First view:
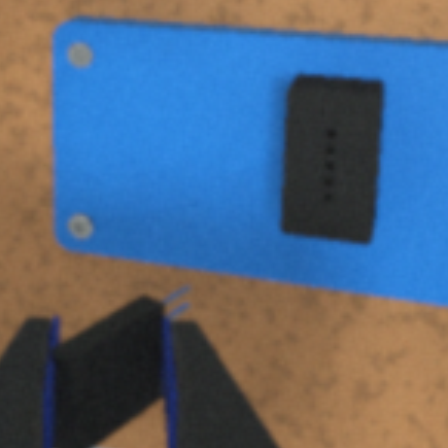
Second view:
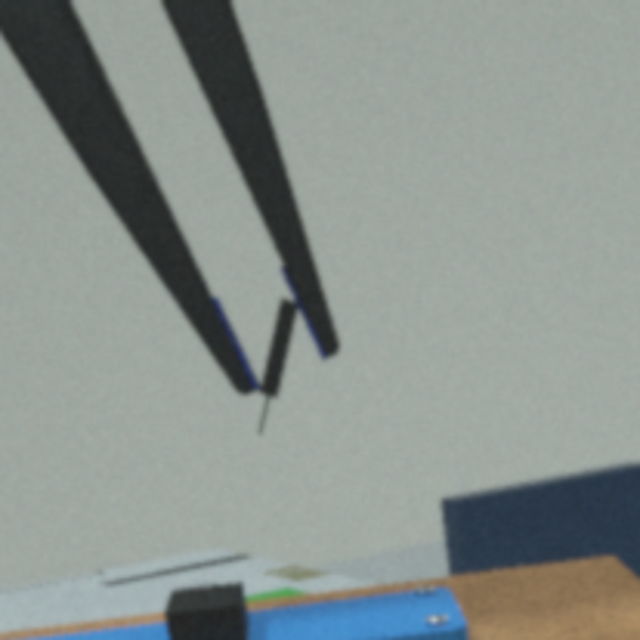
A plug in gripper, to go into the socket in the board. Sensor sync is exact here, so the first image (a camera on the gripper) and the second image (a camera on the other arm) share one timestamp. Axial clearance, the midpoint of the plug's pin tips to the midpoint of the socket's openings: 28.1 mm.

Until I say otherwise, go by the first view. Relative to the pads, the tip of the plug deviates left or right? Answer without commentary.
right

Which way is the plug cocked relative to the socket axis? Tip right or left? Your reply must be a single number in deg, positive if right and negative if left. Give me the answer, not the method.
20

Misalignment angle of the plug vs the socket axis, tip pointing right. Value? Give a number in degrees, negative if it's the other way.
20

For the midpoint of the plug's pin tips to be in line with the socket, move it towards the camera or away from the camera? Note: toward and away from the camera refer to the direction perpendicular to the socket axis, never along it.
towards

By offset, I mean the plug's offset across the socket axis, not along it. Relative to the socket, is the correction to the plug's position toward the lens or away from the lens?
Toward the lens

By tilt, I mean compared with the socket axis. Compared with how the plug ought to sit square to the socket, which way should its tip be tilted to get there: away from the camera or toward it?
Away from the camera

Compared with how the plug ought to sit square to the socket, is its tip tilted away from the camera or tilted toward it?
Toward it

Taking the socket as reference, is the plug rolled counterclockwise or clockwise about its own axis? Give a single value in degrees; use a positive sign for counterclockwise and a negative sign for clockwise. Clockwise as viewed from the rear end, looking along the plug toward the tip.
0

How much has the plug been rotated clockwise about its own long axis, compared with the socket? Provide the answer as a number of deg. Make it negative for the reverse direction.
0
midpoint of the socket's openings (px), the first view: (329, 166)
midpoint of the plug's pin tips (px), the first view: (188, 322)
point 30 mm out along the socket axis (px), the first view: (302, 242)
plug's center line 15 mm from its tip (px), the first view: (118, 369)
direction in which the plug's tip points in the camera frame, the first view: [0.66, -0.20, 0.72]
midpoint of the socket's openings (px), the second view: (204, 597)
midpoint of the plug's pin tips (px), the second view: (260, 432)
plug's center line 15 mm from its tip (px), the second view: (277, 355)
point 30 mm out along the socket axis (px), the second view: (177, 438)
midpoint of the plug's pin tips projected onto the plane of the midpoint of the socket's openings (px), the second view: (282, 574)
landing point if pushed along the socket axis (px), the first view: (230, 242)
